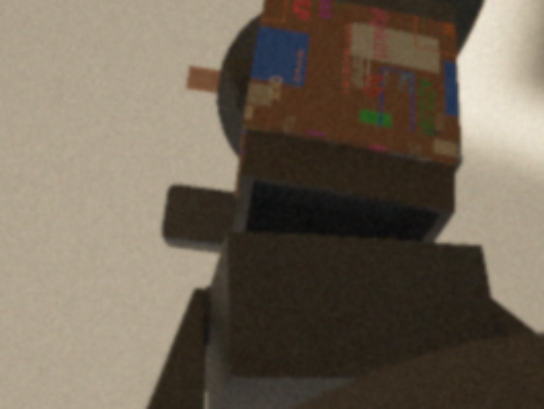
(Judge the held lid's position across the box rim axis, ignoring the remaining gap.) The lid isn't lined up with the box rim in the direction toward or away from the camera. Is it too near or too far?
Too near
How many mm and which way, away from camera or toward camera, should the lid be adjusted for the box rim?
5.6 mm away from the camera.
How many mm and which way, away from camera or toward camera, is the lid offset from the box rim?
5.6 mm toward the camera.
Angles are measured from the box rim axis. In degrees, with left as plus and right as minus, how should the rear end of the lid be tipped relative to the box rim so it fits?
+10°
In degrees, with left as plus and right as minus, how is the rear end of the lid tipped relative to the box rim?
-10°
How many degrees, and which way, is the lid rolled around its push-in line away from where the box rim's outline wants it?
5° clockwise.
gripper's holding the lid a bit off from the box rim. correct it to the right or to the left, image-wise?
to the left
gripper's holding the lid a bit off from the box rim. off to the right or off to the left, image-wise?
to the right
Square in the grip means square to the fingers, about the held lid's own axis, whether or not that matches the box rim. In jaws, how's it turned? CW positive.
+8°
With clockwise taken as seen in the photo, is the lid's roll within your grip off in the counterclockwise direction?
No
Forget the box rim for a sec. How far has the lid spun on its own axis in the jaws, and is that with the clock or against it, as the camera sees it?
8 degrees with the clock
